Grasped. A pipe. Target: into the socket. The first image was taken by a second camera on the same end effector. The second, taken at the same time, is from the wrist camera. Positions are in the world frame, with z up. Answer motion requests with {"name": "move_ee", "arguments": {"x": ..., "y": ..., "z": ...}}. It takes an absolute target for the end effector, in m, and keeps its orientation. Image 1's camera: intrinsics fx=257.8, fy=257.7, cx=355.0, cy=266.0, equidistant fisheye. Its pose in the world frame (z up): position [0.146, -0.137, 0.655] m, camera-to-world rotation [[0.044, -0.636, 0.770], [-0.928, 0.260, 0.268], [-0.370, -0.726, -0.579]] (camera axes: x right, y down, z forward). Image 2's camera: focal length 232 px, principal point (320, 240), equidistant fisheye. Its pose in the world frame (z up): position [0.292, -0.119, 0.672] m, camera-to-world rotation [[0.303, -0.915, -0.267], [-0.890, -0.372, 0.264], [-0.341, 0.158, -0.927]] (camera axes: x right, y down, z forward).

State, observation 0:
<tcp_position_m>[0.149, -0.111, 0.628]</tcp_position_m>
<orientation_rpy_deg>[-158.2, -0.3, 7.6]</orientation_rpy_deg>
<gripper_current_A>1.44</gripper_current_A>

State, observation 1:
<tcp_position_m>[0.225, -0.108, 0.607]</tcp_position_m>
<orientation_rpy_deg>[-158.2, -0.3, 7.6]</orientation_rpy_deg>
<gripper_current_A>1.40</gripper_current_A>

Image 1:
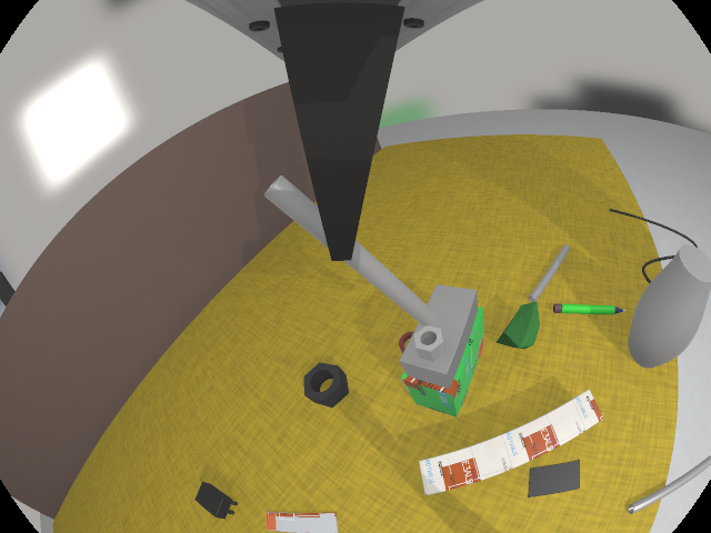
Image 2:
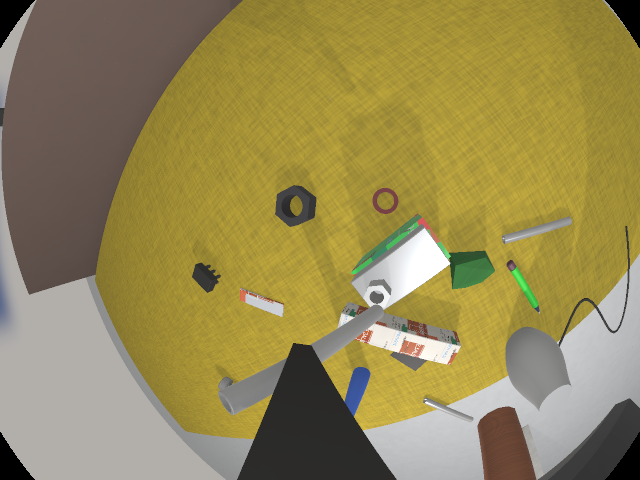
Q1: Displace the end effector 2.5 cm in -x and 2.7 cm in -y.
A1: {"name": "move_ee", "arguments": {"x": 0.200, "y": -0.135, "z": 0.607}}

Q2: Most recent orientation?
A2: [-158.2, -0.3, 7.6]

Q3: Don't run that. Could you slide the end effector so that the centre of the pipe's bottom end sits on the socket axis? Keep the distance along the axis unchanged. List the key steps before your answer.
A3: Now at [0.225, -0.108, 0.607]
Move by [0.000, 0.003, 0.000]
x: 0.225 + 0.000 = 0.225
y: -0.108 + 0.003 = -0.105
z: 0.607 + 0.000 = 0.607
Answer: {"name": "move_ee", "arguments": {"x": 0.225, "y": -0.105, "z": 0.607}}
